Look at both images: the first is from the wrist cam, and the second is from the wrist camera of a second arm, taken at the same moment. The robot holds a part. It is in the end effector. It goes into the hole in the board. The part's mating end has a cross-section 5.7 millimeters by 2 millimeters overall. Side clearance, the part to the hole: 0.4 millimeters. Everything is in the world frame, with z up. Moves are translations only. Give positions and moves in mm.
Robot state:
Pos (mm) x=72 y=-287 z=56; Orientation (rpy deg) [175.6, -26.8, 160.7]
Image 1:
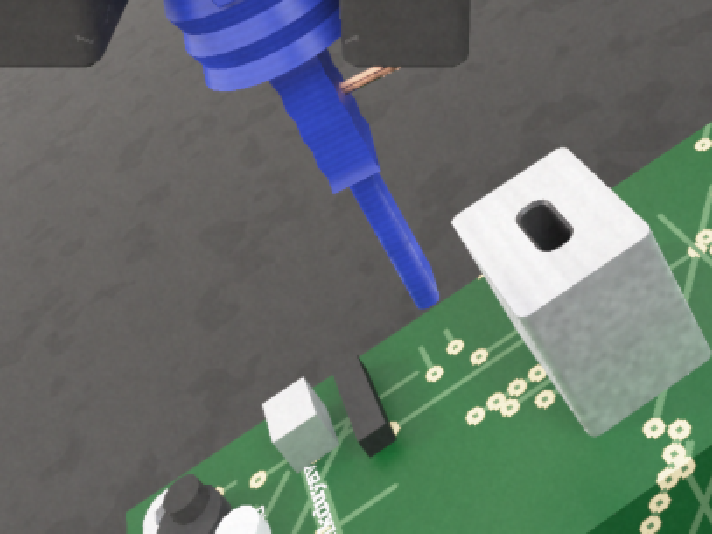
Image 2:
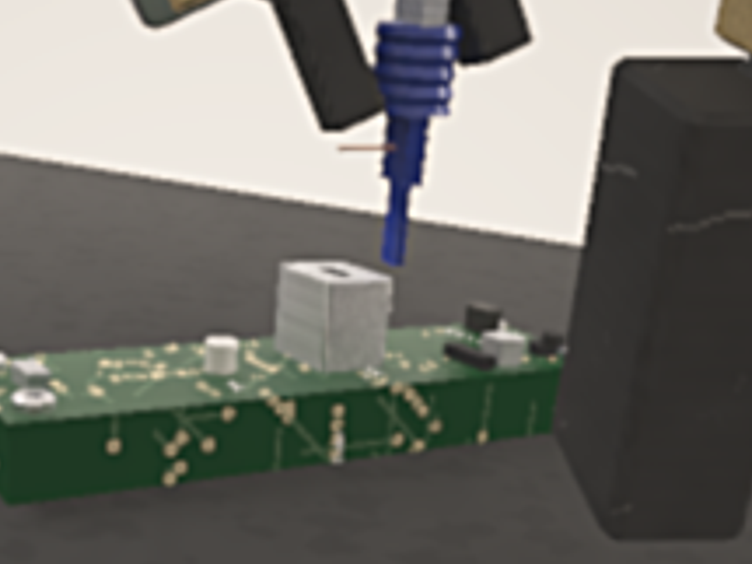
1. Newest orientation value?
[175.6, -26.8, 160.7]
